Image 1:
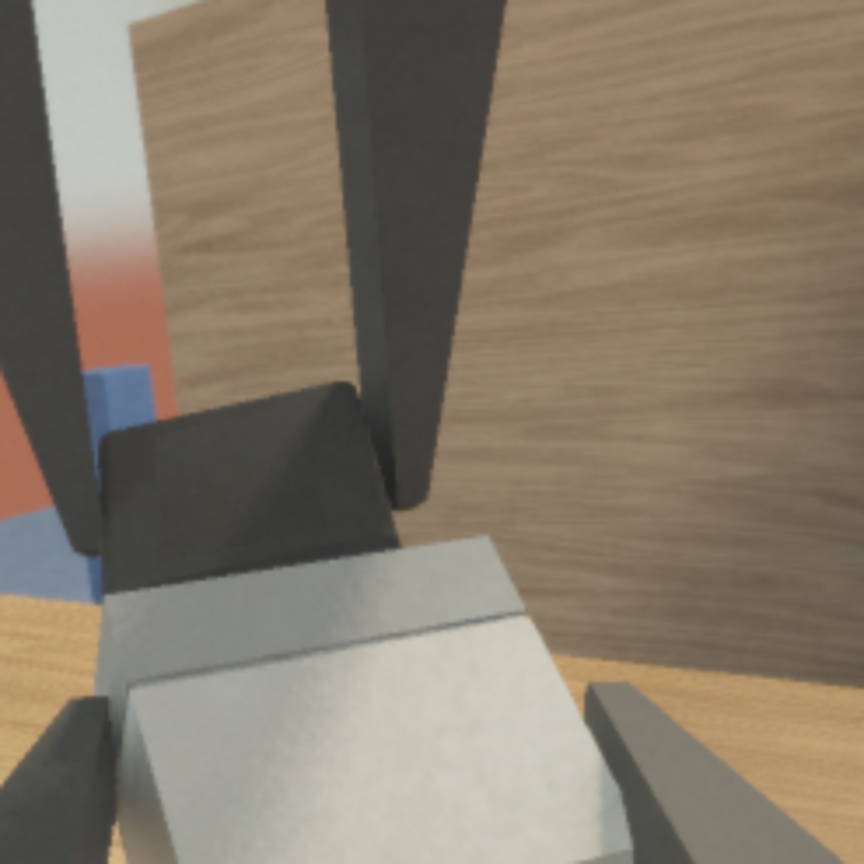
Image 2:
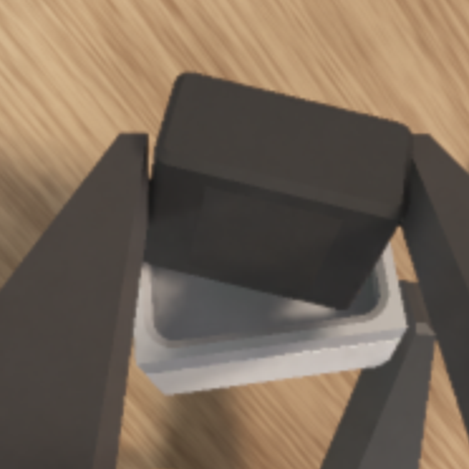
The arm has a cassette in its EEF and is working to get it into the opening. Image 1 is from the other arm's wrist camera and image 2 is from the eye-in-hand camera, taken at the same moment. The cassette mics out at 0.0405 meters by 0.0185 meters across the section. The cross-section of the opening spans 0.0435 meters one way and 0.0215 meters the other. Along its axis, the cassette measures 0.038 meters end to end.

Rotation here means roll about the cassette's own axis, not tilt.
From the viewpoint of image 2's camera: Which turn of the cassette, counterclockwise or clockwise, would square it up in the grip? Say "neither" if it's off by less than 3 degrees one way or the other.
Counterclockwise

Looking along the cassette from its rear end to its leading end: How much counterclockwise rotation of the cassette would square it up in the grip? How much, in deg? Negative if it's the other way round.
11

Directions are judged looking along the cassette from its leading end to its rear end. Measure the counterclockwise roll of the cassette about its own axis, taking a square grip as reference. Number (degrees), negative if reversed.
11

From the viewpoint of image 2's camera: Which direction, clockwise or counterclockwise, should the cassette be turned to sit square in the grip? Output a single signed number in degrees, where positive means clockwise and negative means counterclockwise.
-11
